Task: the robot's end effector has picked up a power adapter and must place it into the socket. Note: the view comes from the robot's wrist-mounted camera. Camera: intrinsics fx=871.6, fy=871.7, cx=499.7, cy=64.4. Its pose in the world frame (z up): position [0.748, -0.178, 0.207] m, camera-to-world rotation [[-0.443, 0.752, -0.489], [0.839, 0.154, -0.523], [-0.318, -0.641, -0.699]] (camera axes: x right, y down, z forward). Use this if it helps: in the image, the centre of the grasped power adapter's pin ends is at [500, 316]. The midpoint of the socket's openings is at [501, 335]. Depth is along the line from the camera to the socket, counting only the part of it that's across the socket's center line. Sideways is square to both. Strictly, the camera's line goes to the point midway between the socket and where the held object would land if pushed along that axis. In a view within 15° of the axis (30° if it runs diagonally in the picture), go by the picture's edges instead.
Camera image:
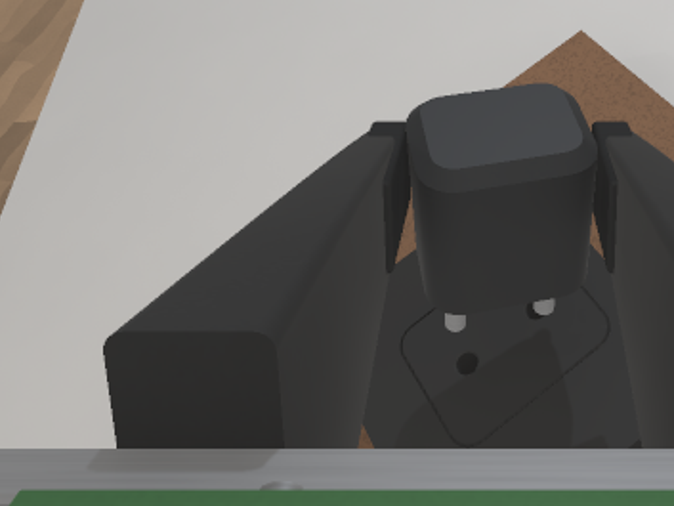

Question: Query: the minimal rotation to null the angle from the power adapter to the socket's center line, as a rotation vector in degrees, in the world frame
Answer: [11, 18, 0]

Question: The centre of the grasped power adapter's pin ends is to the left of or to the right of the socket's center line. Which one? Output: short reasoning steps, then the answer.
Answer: Lower end at [500, 316], socket at [501, 335]
Gap along the axis ≈ 8.1 mm
Pushed straight in, it lands at [512, 332]
Its miss has a component of 9.9 px right
Scale that way ≈ 4.67 px/mm
Offset = 9.9 / 4.67 = 2.1 mm
=> right

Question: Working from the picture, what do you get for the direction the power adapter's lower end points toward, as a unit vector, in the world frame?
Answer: [0.31, -0.19, -0.93]

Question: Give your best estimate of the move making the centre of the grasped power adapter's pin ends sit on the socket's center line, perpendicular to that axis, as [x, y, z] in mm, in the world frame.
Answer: [1.3, -2.0, 0.0]

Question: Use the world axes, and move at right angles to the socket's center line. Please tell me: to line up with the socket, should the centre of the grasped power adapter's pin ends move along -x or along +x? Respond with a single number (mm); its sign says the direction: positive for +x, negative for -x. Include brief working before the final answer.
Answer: Move right ≈ -2.1 mm, along [-0.87, 0.48, 0.00]
Move to the far side ≈ 1.1 mm, along [-0.48, -0.87, 0.00]
x: -2.1 × -0.87 + 1.1 × -0.48 = 1.3 mm
=> 1.3

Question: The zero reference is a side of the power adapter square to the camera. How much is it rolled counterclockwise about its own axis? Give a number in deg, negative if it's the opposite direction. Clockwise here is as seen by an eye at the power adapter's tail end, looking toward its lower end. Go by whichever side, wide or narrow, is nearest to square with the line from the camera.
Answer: 13

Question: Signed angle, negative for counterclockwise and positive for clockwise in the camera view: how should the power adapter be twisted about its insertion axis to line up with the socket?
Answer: -18°

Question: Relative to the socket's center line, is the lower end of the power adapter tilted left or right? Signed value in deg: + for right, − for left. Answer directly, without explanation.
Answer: -21

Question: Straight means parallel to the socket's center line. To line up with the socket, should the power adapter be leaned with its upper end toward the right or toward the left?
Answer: Its upper end should be leaned toward the left.

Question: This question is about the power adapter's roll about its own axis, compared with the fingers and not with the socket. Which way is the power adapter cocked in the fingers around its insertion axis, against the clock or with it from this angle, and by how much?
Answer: Against the clock, 13°
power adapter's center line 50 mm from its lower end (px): [500, 138]
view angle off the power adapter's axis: 37°
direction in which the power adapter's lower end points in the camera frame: [0.00, 0.80, 0.60]
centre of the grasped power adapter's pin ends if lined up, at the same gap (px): [489, 318]
